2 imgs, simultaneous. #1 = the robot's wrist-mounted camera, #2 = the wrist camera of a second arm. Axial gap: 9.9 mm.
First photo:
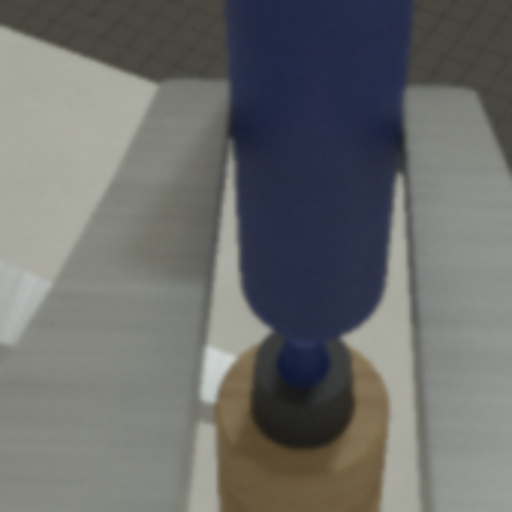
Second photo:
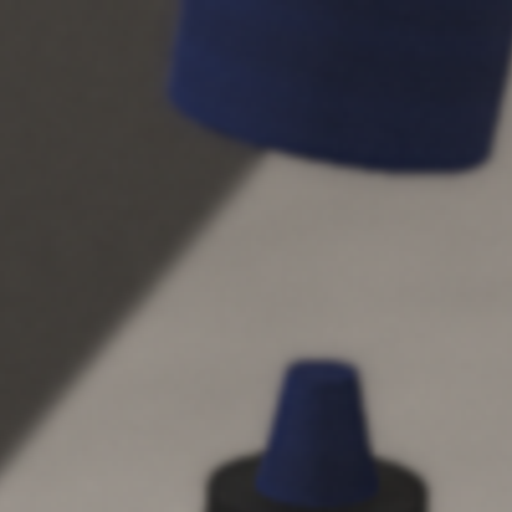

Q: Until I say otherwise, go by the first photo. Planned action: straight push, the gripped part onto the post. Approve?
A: Not yet. Tilt the gripped part's back end 9° farther from the camera, pivoting on its leading end. Move the gripped part 0.7 mm left. Then slide it straight on.
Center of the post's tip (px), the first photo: (304, 334)
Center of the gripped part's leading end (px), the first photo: (313, 275)
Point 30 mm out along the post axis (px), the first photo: (309, 136)
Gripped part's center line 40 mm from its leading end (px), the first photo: (318, 36)
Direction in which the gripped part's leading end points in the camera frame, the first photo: [0.01, 0.50, 0.87]
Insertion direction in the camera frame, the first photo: [0.00, 0.63, 0.78]
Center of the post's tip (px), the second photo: (322, 369)
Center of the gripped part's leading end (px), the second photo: (328, 129)
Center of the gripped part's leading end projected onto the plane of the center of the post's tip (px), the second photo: (318, 364)
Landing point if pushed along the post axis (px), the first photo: (311, 334)
